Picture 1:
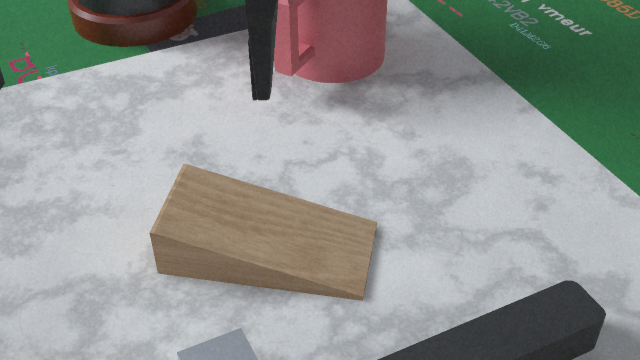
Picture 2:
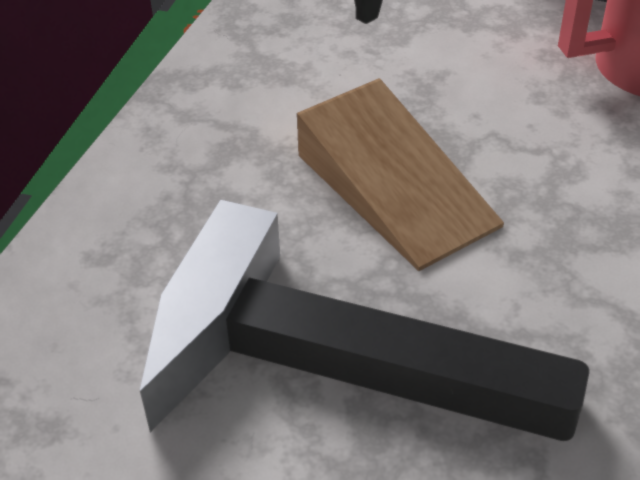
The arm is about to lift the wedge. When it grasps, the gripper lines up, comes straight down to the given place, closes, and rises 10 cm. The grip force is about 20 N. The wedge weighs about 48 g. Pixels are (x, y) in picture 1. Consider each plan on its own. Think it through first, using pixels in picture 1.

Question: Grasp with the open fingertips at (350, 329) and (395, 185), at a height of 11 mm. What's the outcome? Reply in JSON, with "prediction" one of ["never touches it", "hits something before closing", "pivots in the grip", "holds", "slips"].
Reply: Way in: clear.
Between the pads: nothing. They close 8 mm short of it.
Answer: {"prediction": "never touches it"}

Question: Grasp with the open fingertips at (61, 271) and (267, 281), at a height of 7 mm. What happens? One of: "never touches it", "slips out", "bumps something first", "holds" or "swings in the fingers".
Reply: Way in: a finger hits the wedge at (268, 265).
Answer: bumps something first

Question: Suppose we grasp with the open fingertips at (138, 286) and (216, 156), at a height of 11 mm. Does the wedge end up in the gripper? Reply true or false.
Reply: Way in: clear.
The fingers overlap it by 17 mm from their tips.
Width at the pads: 51 mm
Once gripped, the pads press on it head-on.
Weight: about 48 g
Center of mass: (243, 232), 35 mm horizontally from the middle of where it's gripped
The pads can hold that.
Answer: true

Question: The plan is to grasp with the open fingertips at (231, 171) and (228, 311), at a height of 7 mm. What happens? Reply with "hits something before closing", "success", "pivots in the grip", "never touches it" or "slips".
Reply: Way in: clear.
The fingers overlap it by 16 mm from their tips.
Width at the pads: 53 mm
Once gripped, the pads press on it about 15° from head-on.
Weight: about 48 g
Center of mass: (243, 232), 7 mm horizontally from the middle of where it's gripped
The pads can hold that.
Answer: success
